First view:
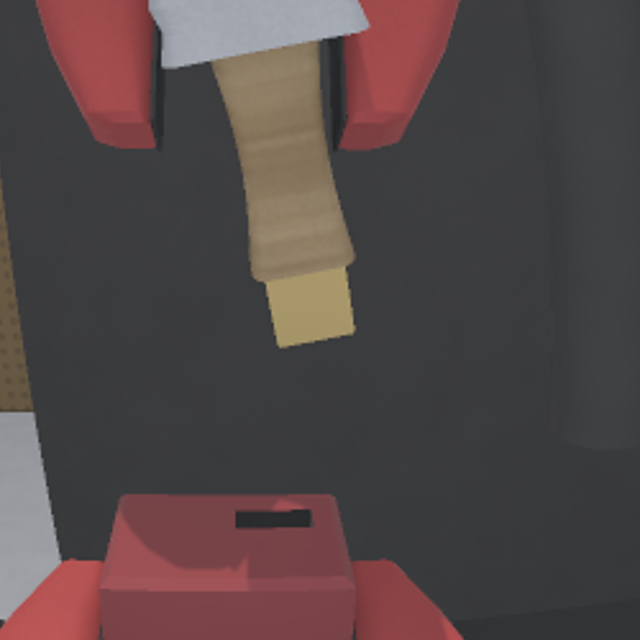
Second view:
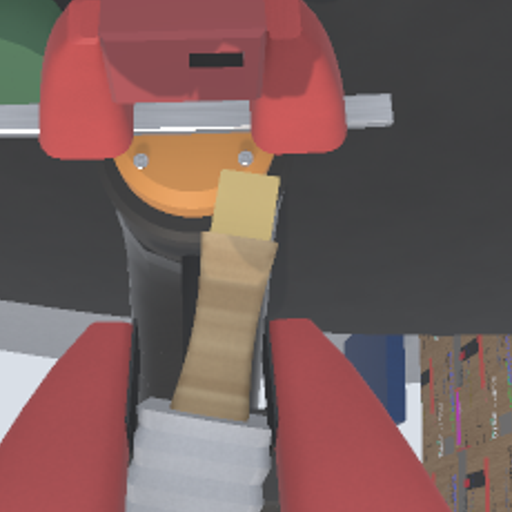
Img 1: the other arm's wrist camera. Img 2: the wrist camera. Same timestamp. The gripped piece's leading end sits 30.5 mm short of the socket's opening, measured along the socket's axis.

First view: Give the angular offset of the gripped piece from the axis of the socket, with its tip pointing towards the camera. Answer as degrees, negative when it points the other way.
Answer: -16
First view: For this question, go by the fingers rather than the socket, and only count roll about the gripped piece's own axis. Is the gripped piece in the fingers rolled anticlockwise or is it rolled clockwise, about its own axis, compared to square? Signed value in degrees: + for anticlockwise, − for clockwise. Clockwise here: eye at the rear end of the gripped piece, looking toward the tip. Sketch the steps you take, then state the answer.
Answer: Across its tip, its midline runs from (278, 339) to (350, 325)
Square in the fingers, that would run from (278, 337) to (350, 326)
So it's rolled about 3° anticlockwise
Final answer: 3
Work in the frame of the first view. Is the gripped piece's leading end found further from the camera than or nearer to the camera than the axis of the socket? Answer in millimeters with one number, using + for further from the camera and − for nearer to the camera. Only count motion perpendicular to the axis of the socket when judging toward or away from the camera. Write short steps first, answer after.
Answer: The first view: tip at (314, 332), socket at (273, 519)
The second view: tip at (250, 175), socket at (216, 60)
Let g be the gap along the axis, d the offset away from the first view's camera, and s the offset to the right in the first view
s ≈ 5.5 mm
In the first view it looks 27.9 mm out along the axis: 0.86 g + 0.51 d - 0.01 s = 27.9
In the second view it looks 22.9 mm out along the axis: 0.81 g - 0.58 d + 0.06 s = 22.9
Solving: g = 30.4 mm, d = 3.5 mm
Final answer: 3.5
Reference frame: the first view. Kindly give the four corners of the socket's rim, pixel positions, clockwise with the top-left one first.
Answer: (235, 510), (310, 509), (314, 527), (235, 528)
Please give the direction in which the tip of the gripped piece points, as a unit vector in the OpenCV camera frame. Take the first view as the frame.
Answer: [0.19, 0.89, 0.40]
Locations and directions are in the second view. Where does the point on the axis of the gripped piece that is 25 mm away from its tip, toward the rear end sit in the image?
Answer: (229, 301)
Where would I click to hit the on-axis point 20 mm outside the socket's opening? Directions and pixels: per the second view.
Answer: (219, 138)
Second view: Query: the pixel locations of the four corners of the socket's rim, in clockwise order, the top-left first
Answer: (188, 53), (244, 52), (243, 66), (189, 68)
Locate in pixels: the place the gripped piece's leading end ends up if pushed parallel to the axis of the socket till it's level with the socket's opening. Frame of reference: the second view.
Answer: (242, 51)
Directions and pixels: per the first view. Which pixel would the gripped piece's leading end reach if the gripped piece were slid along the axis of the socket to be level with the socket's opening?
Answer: (308, 508)
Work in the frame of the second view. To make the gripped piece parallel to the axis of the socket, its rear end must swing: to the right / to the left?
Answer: right
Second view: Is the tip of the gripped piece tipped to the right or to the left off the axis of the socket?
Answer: right
